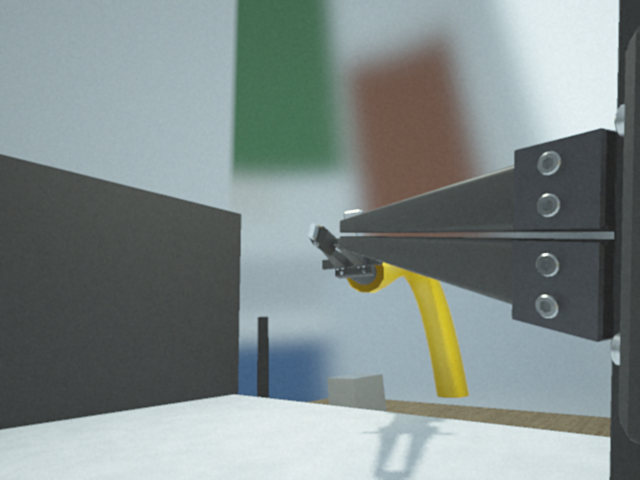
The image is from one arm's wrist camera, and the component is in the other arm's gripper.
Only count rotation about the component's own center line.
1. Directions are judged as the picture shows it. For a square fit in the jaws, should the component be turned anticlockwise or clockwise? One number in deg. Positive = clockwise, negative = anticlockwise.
-17
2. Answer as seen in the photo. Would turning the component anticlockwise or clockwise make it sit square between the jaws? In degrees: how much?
17° anticlockwise
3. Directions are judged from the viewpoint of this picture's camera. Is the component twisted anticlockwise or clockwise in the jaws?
clockwise
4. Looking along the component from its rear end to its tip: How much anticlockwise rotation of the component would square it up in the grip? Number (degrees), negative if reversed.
-17
